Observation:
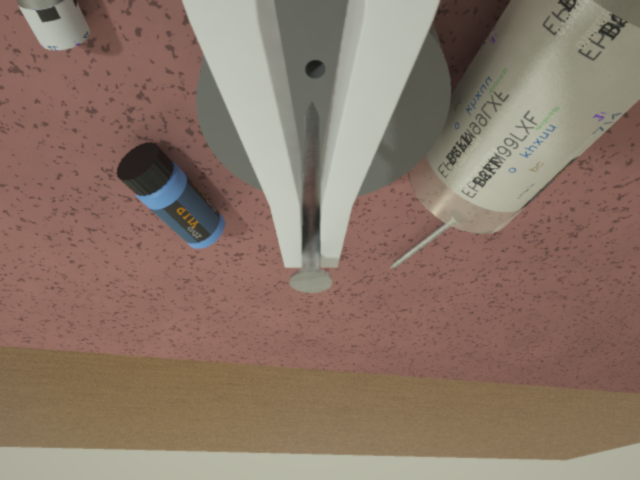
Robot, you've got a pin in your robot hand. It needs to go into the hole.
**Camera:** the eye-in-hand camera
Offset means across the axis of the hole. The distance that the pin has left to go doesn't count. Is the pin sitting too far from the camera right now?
Yes
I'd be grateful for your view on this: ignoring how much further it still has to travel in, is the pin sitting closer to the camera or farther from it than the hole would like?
farther
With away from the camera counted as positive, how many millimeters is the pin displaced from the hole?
3.9 mm
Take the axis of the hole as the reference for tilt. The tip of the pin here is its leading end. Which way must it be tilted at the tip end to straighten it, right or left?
left
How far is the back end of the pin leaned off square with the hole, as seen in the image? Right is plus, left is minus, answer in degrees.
-2.0°
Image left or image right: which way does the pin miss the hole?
Image left
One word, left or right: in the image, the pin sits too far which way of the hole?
left
